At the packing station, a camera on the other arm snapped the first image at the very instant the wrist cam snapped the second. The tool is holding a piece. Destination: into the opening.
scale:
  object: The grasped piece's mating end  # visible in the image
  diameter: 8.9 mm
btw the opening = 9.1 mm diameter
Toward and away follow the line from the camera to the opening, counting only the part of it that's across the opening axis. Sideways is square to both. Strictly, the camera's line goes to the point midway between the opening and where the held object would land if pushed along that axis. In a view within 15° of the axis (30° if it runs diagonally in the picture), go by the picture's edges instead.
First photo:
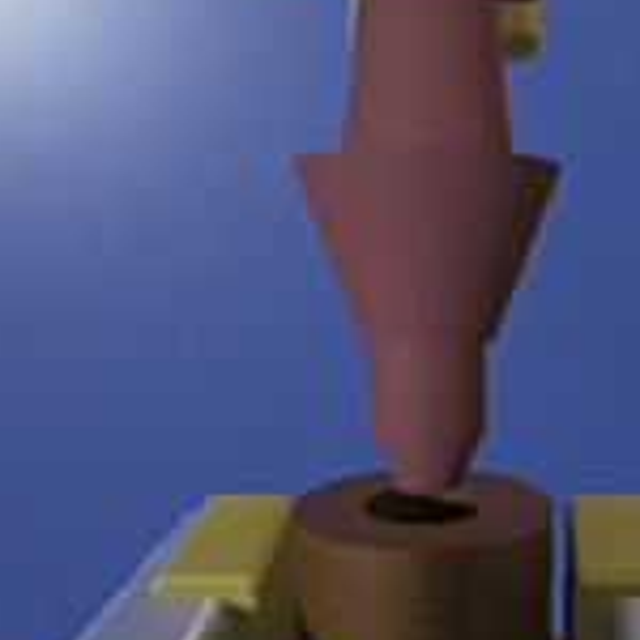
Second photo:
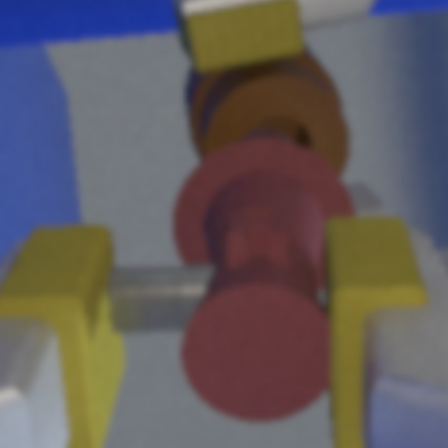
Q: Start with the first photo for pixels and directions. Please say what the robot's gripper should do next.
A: Tilt the piece's back end 8° to the near side, pivoting on its leading end. Shift the piece 1.6 mm to the near side. Then guide it straight in.
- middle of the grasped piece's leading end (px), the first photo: (427, 488)
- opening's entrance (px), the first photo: (424, 504)
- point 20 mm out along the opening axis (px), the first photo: (421, 231)
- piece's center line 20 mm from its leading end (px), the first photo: (427, 219)
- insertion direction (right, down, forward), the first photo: [-0.01, 0.97, 0.25]
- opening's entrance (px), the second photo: (278, 148)
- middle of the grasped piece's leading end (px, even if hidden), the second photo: (266, 151)
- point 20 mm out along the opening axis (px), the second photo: (301, 204)
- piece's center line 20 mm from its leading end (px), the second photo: (264, 212)
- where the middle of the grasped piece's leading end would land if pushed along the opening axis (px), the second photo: (266, 149)
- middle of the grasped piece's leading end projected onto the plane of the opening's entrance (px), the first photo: (427, 497)
